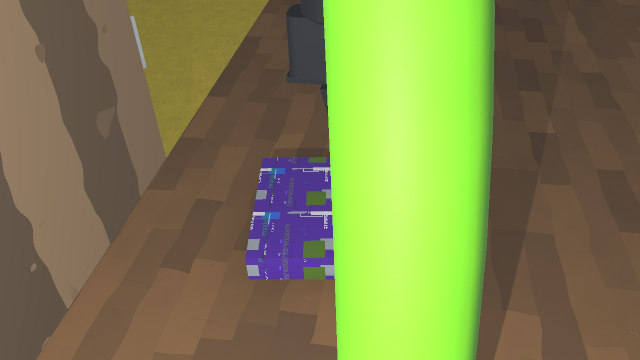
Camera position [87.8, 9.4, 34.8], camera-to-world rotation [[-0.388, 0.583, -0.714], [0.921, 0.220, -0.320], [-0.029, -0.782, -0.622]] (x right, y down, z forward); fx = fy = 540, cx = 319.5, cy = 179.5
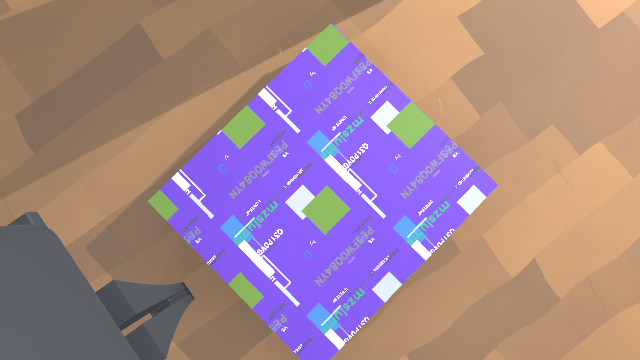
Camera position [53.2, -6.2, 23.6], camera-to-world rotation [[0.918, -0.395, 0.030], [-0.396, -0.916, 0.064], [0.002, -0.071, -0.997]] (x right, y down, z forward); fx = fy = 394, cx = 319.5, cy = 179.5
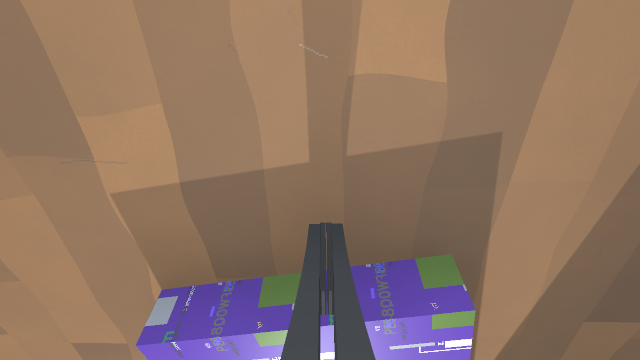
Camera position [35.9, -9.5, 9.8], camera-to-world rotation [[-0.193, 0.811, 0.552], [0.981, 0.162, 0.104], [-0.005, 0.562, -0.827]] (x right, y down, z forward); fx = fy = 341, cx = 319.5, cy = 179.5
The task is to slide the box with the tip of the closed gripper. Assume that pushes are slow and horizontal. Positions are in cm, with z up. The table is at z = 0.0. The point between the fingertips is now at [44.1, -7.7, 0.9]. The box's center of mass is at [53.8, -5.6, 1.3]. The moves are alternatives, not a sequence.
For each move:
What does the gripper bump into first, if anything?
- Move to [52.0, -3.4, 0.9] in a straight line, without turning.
The box
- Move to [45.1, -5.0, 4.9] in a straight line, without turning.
Nothing
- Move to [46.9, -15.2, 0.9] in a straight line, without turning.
Nothing
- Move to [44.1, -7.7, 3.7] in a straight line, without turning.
Nothing
